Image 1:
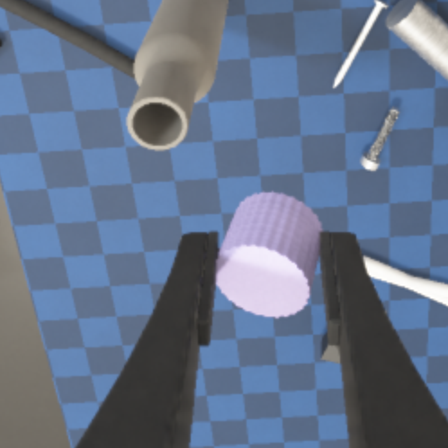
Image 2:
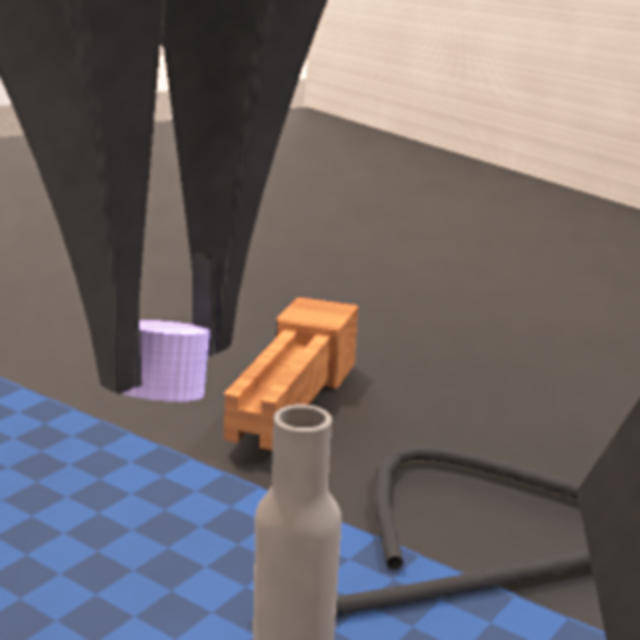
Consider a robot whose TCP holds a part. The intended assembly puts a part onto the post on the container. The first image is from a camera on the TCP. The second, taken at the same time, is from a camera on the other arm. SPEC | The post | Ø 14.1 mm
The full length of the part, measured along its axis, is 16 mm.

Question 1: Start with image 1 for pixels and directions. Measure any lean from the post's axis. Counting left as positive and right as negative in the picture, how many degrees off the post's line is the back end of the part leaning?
14°
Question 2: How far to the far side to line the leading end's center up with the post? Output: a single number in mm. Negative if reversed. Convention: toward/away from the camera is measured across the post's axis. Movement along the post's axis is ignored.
-17.2
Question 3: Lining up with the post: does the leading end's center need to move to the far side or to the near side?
near side
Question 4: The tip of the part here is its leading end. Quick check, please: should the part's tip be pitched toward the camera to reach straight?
No
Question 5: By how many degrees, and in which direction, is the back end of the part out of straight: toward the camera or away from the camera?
9°, away from the camera
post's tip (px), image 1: x=157, y=124
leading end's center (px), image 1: x=278, y=227
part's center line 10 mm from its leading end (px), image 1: x=267, y=261
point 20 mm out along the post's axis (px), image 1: x=140, y=176
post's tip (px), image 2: x=302, y=417
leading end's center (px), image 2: x=159, y=391
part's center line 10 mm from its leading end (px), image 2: x=163, y=350
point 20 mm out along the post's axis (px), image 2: x=305, y=342
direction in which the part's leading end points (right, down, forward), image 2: [-0.09, 0.97, 0.21]
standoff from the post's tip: 9.6 mm
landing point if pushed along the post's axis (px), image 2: x=160, y=427
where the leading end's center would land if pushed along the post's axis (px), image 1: x=278, y=200
